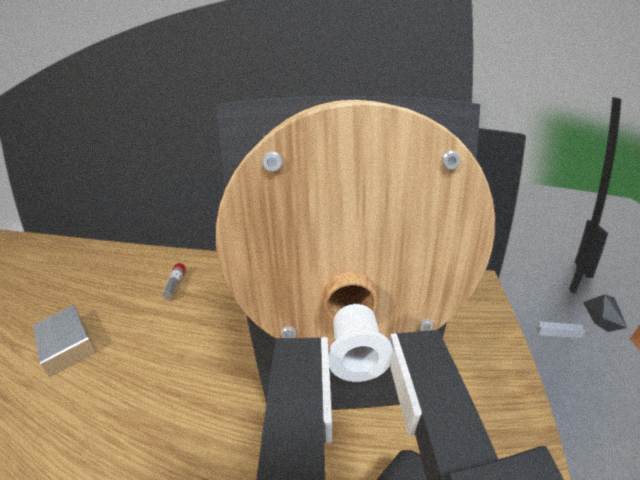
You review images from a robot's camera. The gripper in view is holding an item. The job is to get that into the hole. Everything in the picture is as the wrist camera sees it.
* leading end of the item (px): (354, 321)
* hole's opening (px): (351, 304)
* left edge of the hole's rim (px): (327, 308)
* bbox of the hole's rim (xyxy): [327, 285, 374, 322]
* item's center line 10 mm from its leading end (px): (357, 340)
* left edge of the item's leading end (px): (333, 325)
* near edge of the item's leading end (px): (351, 304)
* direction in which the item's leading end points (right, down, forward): [-0.01, -0.38, 0.92]
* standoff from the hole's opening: 12.1 mm
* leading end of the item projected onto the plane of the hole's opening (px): (351, 301)
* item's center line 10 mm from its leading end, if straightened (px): (357, 341)
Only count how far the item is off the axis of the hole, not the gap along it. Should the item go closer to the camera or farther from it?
Farther
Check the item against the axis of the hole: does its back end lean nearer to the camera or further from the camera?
nearer
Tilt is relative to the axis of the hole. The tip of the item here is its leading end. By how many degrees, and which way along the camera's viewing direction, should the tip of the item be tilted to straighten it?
4° toward the camera
